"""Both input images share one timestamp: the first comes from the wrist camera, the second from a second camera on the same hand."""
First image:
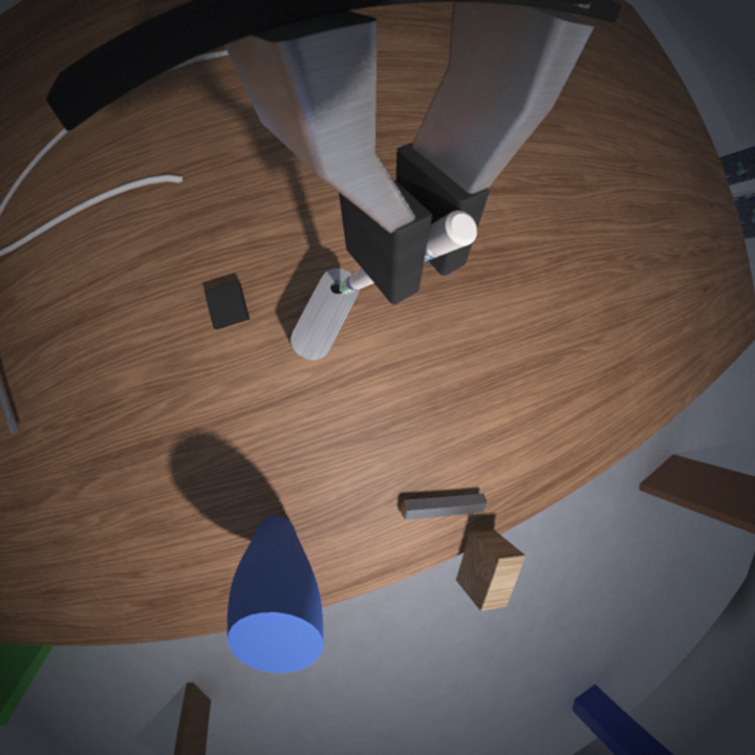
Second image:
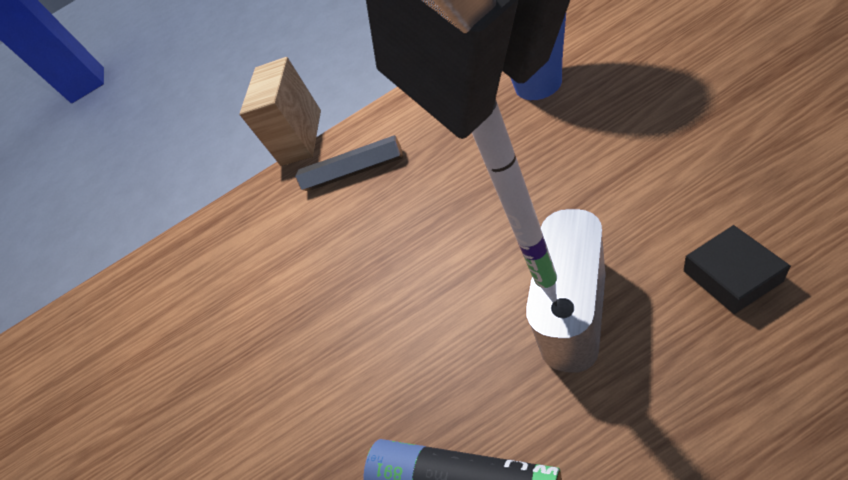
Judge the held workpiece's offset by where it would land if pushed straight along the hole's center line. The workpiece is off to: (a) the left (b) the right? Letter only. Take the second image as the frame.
a

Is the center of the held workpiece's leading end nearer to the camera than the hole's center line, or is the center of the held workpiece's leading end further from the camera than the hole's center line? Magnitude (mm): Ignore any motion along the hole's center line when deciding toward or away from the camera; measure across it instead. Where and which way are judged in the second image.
further, 1 mm
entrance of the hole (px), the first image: (337, 287)
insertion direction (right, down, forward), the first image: [-0.24, -0.07, 0.97]

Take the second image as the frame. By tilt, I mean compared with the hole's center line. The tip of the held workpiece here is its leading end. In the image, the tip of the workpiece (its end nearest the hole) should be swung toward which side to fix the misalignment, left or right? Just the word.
left

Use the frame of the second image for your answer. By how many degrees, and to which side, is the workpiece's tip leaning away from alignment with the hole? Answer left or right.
4 degrees, right
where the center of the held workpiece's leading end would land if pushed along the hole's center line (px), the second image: (556, 305)

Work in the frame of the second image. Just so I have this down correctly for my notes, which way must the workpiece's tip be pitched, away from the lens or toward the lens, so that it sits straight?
Away

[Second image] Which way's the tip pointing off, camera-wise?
Toward the camera.
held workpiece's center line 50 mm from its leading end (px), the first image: (361, 278)
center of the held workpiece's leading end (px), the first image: (340, 290)
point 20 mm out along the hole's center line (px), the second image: (556, 280)
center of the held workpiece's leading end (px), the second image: (556, 305)
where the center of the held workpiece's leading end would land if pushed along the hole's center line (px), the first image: (340, 290)
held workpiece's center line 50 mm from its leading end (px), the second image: (523, 221)
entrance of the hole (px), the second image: (562, 308)
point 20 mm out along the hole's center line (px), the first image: (342, 280)
